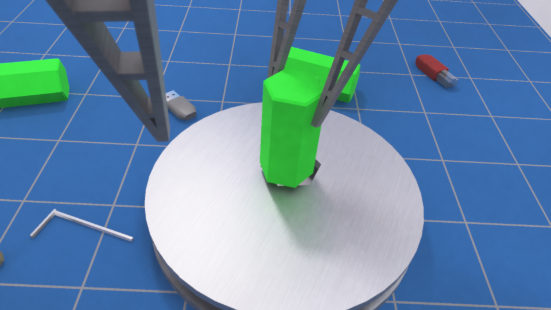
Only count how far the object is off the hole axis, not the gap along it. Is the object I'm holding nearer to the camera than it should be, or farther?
It's nearer than it should be.
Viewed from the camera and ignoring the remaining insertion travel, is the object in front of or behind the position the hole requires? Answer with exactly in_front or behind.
in_front
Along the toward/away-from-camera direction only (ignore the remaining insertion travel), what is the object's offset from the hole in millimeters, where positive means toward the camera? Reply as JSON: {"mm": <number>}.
{"mm": 7.3}
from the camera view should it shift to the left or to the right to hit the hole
to the right
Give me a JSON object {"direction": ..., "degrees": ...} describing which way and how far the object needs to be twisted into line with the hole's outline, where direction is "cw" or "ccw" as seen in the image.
{"direction": "ccw", "degrees": 18}
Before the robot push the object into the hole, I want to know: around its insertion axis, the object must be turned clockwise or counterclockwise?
Counterclockwise
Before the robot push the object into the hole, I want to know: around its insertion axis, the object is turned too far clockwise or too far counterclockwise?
Too far clockwise
